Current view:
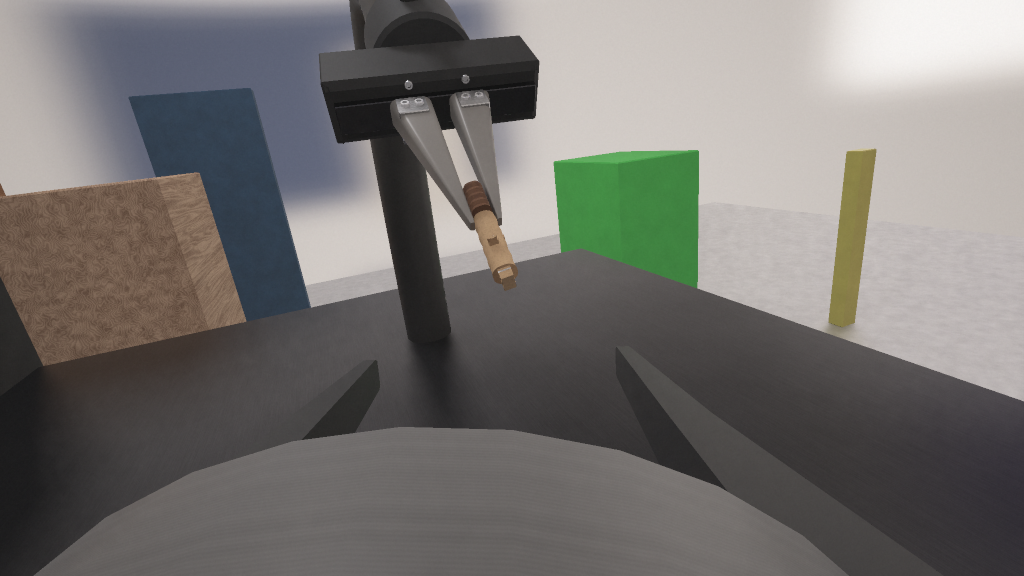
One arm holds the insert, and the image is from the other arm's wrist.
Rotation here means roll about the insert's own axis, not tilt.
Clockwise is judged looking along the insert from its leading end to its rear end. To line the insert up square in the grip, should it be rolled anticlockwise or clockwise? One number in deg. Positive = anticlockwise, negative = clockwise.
-12
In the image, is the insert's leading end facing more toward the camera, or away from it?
Toward
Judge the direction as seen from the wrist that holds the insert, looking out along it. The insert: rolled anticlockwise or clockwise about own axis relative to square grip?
Clockwise
